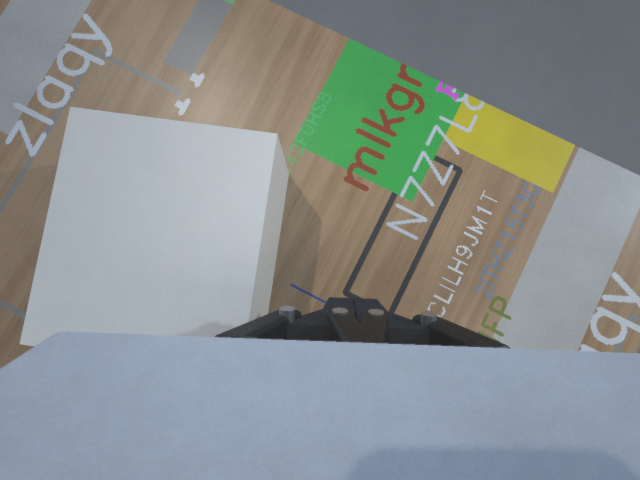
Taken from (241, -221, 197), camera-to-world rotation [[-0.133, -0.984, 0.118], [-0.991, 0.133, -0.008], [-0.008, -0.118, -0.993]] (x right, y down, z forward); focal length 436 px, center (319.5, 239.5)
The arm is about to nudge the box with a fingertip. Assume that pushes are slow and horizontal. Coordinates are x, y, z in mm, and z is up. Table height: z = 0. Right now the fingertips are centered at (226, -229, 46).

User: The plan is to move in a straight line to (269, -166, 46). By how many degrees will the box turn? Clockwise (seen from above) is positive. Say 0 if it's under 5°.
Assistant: 0

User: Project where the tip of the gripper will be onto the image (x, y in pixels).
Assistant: (156, 232)

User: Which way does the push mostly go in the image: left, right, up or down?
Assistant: left

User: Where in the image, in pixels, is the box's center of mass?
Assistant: (177, 244)
